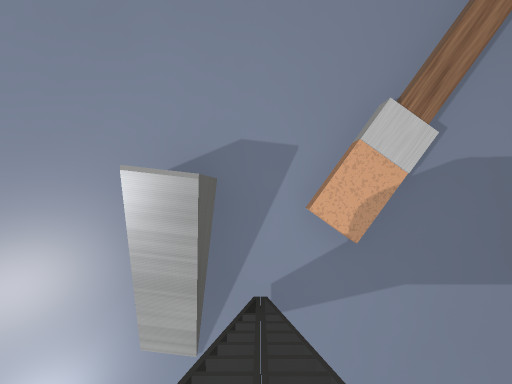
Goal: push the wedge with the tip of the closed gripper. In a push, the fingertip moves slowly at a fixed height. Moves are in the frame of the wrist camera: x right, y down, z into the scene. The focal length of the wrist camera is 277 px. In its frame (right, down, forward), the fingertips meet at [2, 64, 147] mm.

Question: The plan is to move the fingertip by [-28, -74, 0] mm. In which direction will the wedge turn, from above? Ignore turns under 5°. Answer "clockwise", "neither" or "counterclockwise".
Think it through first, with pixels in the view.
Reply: The push goes from [260, 311] to [206, 173].
In the view, it goes mostly up.
The center of mass is at [173, 242]. Projected to the push's height, it's at [177, 240].
The push's line passes right of the center of mass.
Pushing up, right of the center of mass, turns it counterclockwise.
Answer: counterclockwise

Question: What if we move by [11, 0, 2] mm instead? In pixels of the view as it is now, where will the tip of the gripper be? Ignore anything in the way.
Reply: [280, 309]
